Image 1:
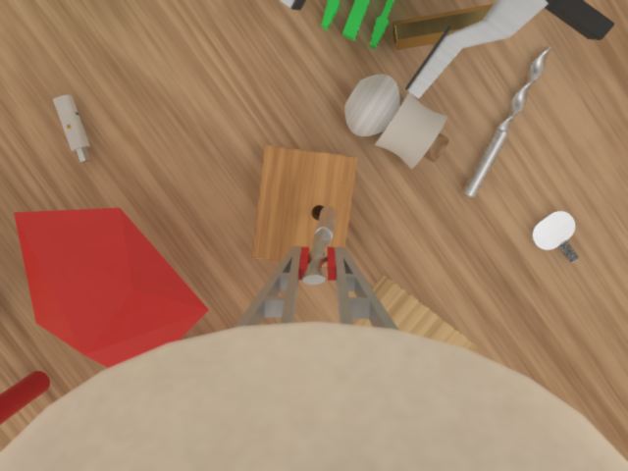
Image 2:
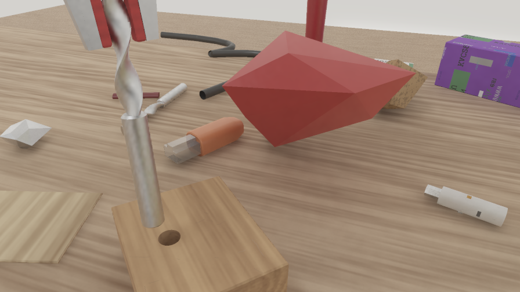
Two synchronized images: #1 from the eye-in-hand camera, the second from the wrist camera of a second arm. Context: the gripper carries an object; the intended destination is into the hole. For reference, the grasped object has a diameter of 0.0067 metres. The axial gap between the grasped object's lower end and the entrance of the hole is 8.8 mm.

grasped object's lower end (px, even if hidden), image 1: (328, 213)
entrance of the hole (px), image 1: (319, 212)
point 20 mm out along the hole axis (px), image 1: (317, 216)
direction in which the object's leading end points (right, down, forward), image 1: [0.07, -0.28, 0.96]
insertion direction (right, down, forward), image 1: [0.03, -0.11, 0.99]
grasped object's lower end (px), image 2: (153, 223)
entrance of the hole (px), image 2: (169, 237)
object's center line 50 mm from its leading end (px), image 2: (122, 53)
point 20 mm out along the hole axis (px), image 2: (161, 187)
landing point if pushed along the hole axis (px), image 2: (157, 244)
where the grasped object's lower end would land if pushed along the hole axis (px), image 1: (328, 211)
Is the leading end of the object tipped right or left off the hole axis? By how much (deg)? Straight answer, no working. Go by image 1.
right, 2°
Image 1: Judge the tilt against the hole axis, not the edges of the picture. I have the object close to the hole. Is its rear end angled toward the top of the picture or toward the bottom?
Bottom
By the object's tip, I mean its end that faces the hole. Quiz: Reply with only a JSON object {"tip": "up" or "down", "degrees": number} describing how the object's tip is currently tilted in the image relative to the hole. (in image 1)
{"tip": "up", "degrees": 10}
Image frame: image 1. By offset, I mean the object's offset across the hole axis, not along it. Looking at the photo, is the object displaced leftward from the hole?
No
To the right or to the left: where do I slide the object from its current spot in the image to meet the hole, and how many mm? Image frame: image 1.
To the left, 4 mm
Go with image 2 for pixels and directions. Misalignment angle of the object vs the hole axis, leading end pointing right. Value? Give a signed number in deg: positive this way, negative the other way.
1
